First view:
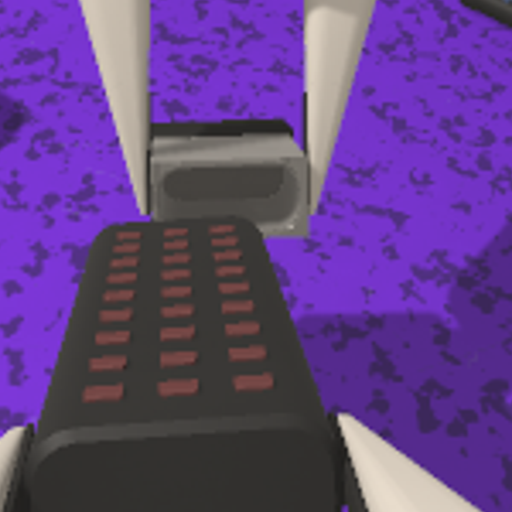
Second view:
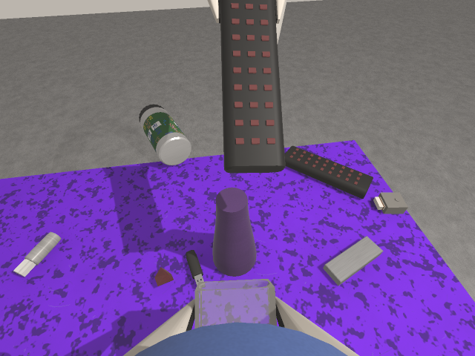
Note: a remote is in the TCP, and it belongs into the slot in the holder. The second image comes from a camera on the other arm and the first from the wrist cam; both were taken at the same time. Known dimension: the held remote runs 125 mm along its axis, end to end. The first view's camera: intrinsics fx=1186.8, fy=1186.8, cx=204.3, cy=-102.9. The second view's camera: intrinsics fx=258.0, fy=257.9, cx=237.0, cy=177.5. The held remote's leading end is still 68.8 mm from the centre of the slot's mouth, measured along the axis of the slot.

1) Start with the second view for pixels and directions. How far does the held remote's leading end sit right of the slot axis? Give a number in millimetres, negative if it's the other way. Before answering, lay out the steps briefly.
Tip at (254, 170), slot at (234, 284)
Gap along the axis ≈ 68.8 mm
Pushed straight in, it lands at (259, 283)
Its miss has a component of 25.4 px right
Scale that way ≈ 1.67 px/mm
Offset = 25.4 / 1.67 = 15.2 mm
=> 15.2

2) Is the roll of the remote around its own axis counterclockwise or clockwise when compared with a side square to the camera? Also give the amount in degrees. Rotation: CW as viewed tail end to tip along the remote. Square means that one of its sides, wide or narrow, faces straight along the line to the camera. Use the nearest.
Counterclockwise, 9°

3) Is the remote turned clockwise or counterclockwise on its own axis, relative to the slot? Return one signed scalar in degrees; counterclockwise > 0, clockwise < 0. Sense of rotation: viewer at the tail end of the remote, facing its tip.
2

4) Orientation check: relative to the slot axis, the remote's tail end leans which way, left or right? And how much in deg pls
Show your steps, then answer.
Tip at (254, 170)
50 mm back along its center line: (251, 98)
If it were straight, that would be at (251, 98)
The difference has a component of 0.0 px left
At about 1.48 px/mm, that's 0.0 / 1.48 = 0.0 mm
Its tail end leans asin(0.0 / 50) = 0° that way
=> 0°

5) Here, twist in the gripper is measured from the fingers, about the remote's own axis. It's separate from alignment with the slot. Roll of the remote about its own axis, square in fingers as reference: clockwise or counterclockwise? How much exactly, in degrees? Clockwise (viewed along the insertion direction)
Counterclockwise, 2°

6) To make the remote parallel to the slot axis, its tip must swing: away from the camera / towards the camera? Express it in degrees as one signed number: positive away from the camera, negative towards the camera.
0

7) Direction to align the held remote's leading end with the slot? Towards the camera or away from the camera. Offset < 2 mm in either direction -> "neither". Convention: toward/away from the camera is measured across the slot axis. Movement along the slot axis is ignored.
neither
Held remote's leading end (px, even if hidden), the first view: (177, 256)
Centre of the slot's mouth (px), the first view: (229, 199)
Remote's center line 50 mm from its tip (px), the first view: (179, 320)
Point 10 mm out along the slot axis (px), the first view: (231, 206)
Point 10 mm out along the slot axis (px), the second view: (233, 266)
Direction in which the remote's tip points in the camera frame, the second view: [0.03, 0.98, -0.17]
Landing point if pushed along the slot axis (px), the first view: (176, 200)
